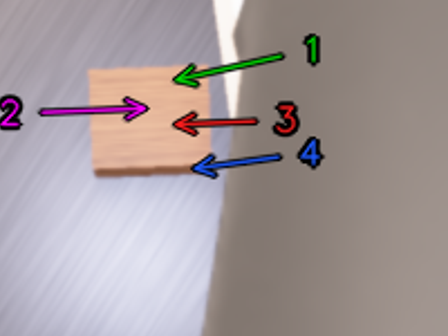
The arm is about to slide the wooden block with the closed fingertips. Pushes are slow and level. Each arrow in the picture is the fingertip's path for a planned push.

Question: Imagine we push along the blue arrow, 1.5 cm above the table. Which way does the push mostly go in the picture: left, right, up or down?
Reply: left

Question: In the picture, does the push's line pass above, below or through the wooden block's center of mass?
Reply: Below it

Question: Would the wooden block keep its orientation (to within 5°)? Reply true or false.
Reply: false
